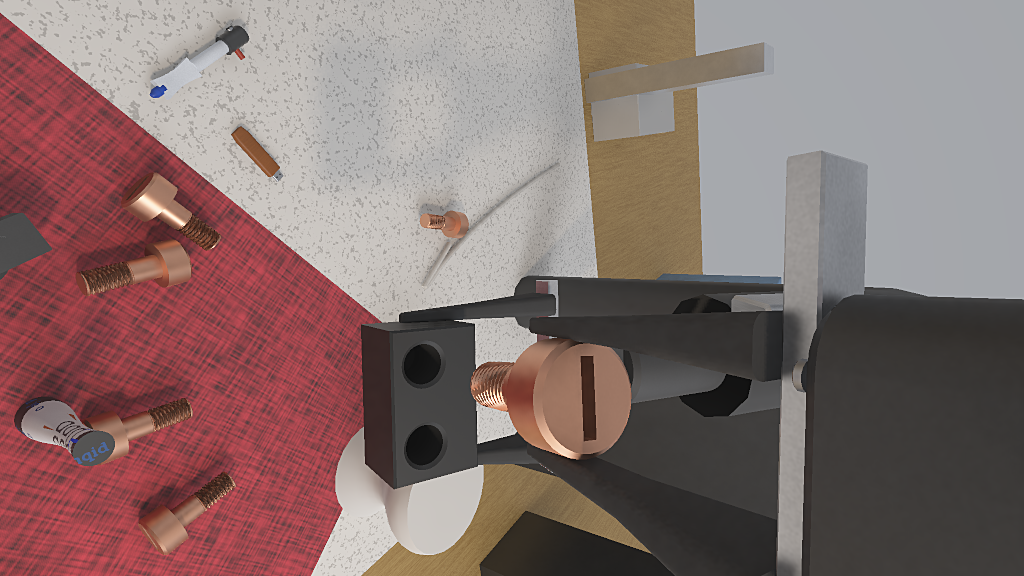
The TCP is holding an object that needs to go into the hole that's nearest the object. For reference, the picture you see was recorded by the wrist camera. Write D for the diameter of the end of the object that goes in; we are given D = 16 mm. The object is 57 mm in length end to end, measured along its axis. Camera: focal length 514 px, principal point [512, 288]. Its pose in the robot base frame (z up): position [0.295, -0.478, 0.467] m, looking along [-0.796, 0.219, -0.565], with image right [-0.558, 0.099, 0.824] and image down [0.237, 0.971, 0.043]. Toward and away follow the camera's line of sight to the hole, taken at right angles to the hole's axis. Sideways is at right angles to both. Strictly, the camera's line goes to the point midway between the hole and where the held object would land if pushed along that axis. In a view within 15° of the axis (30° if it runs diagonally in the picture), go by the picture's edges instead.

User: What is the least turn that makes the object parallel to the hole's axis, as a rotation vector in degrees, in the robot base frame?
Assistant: [-8, -5, 2]
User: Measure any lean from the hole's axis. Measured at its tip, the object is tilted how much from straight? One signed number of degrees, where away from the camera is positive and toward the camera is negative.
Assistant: +8.8°
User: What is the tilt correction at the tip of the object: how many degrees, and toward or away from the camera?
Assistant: 8.8° toward the camera
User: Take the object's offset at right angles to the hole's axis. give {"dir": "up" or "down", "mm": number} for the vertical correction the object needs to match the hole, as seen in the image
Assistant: {"dir": "down", "mm": 0.7}
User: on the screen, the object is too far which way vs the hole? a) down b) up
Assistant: b
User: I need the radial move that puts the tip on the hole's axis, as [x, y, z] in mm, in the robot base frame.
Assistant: [1.9, -0.5, -0.8]
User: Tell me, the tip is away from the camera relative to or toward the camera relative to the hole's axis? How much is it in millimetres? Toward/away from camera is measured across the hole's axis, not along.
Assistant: away, 2.0 mm
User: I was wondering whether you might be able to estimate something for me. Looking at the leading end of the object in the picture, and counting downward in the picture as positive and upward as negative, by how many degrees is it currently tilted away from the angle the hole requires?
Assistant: +4.3°
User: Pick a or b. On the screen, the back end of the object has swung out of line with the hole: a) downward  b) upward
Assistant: b
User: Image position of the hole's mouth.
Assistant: [424, 364]
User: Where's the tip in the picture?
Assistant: [489, 384]
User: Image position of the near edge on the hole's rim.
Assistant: [406, 358]
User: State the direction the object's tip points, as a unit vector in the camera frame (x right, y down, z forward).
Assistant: [-0.47, 0.10, 0.88]
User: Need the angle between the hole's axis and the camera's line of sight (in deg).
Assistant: 26.8°
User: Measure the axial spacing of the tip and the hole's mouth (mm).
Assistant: 48.5 mm
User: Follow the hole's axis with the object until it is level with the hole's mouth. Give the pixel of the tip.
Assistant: [428, 364]
